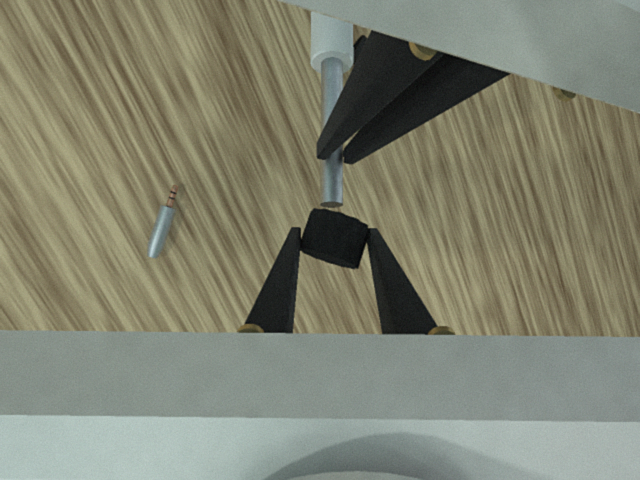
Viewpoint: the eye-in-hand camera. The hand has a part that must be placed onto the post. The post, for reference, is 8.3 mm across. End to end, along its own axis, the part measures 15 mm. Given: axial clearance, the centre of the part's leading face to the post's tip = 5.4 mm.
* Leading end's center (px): [340, 220]
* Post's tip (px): [331, 204]
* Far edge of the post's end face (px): [331, 207]
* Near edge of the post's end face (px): [331, 201]
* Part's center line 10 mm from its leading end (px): [331, 246]
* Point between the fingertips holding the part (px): [333, 234]
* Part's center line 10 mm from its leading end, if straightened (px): [340, 248]
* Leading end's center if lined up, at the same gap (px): [331, 219]
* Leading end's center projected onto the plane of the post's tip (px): [340, 205]
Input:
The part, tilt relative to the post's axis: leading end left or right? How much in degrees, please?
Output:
Right, 18°
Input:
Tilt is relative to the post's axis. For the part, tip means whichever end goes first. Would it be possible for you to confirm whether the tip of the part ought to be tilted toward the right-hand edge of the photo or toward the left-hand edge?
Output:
It ought to be tilted toward the left-hand edge.
